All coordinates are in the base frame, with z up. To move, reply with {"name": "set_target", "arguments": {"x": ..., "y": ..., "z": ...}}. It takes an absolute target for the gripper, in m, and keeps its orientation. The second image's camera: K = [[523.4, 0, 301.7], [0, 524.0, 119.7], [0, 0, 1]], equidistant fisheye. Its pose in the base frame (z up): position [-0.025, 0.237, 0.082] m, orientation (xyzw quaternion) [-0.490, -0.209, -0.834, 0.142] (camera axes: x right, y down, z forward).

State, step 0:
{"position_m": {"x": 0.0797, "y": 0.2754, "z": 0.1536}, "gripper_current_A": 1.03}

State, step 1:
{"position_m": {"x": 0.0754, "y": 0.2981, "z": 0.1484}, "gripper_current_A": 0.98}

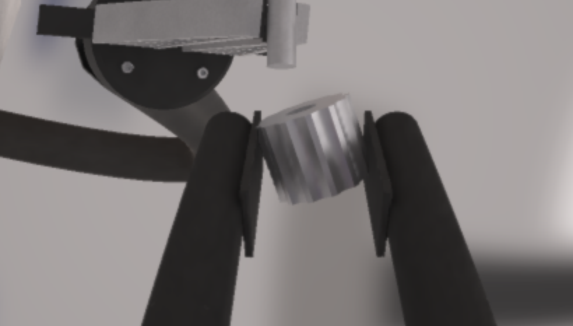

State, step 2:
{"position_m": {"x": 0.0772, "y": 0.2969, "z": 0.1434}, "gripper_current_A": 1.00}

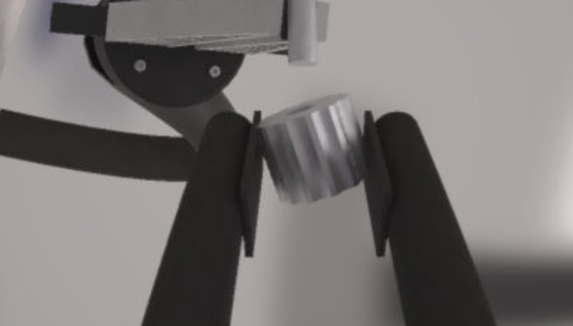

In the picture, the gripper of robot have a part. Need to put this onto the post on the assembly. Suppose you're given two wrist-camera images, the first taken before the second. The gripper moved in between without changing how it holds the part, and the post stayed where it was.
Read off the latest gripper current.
1.00 A

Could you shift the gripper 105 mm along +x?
{"name": "set_target", "arguments": {"x": 0.1822, "y": 0.2969, "z": 0.1434}}

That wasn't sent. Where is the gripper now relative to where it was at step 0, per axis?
{"x": -0.0025, "y": 0.0215, "z": -0.0102}
